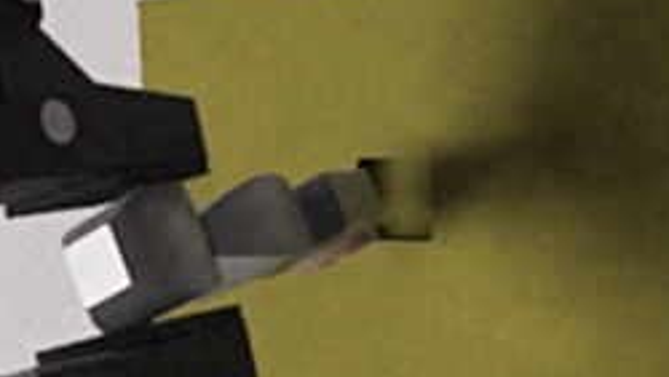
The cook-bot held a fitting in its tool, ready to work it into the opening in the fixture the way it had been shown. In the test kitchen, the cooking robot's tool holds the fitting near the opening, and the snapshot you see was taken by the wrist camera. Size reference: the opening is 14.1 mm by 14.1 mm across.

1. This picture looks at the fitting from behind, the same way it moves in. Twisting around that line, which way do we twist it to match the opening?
Clockwise.
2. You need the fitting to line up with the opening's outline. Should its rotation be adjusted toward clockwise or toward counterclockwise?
It should be adjusted toward clockwise.
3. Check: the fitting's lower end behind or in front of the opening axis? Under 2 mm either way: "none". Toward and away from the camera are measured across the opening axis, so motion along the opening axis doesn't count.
behind
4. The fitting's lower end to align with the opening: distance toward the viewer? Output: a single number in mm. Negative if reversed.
4.3
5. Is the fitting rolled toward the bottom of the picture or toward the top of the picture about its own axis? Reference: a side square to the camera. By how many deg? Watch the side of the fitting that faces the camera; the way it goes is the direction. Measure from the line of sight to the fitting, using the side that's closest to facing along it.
14° up
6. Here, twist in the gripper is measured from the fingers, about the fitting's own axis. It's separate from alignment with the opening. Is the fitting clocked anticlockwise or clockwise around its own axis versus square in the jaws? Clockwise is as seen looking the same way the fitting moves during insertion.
anticlockwise
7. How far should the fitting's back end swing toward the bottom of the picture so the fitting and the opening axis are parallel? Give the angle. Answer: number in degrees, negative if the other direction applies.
1
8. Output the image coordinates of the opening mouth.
(394, 199)
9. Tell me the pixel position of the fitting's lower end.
(336, 219)
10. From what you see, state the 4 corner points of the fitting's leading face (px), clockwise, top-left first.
(294, 200), (350, 170), (379, 238), (322, 267)
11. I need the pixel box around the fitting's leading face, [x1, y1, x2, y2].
[294, 170, 379, 267]
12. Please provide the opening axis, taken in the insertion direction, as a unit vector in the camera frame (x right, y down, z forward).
[0.52, -0.08, 0.85]
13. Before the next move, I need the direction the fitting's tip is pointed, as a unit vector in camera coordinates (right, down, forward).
[0.52, -0.06, 0.85]
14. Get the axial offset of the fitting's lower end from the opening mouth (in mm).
12.7
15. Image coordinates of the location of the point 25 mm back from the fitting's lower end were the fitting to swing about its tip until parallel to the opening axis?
(245, 241)
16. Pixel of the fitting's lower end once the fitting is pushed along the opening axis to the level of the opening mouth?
(374, 210)
